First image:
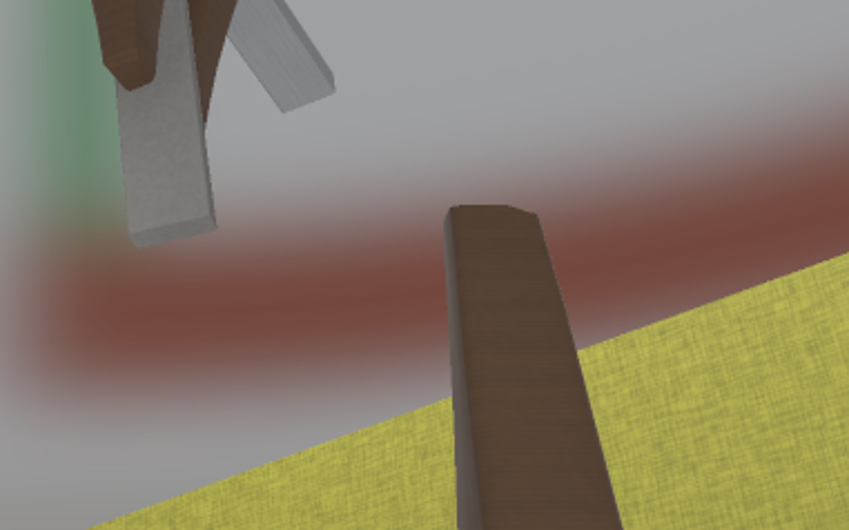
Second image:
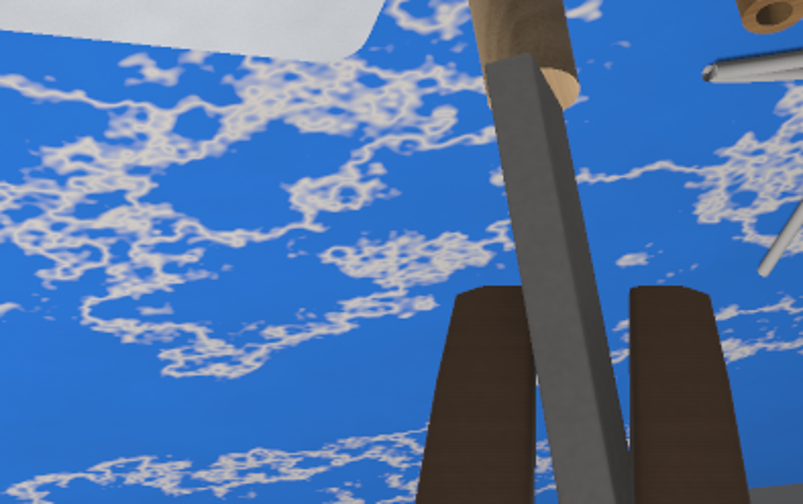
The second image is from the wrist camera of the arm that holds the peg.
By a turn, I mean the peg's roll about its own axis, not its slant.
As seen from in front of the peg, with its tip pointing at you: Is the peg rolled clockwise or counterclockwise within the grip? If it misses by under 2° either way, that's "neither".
clockwise

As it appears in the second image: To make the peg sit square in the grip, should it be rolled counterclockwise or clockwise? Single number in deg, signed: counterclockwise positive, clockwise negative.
-14

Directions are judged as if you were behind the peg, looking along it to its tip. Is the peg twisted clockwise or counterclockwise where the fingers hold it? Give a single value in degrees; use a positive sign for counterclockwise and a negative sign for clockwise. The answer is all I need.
14

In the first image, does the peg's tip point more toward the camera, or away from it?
toward

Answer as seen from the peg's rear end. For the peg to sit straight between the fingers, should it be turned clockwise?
yes
